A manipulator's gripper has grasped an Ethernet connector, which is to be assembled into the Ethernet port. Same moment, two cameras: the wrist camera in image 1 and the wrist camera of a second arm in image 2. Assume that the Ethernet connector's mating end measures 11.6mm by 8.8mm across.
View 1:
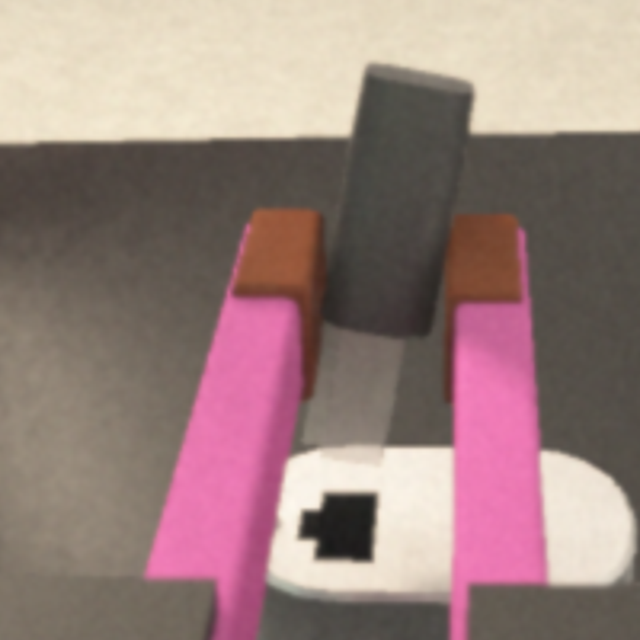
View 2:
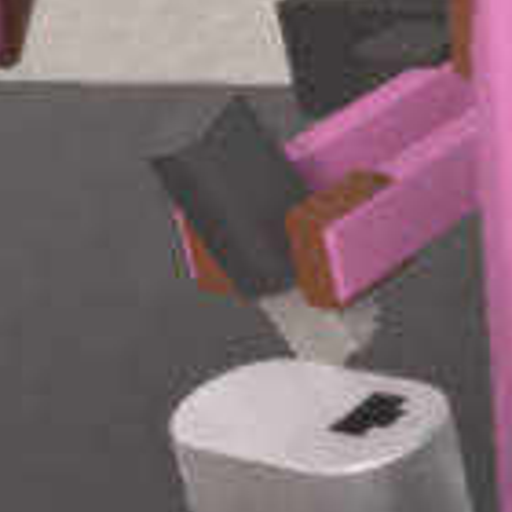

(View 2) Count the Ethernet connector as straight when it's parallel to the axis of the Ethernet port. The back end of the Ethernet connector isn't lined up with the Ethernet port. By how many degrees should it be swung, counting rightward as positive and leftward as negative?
+19°

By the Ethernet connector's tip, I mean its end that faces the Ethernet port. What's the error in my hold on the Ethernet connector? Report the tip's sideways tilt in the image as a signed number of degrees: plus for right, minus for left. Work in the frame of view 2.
19°

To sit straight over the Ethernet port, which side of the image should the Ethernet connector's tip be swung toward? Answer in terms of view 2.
Left

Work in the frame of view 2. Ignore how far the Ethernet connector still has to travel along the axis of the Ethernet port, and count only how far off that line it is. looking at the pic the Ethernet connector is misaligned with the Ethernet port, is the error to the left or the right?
to the left

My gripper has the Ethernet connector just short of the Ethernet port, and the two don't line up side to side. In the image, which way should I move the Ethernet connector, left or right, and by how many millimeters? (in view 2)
Right, 1.0 mm

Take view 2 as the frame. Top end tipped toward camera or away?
toward

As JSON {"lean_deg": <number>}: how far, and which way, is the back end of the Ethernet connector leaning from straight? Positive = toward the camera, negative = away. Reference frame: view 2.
{"lean_deg": 5}
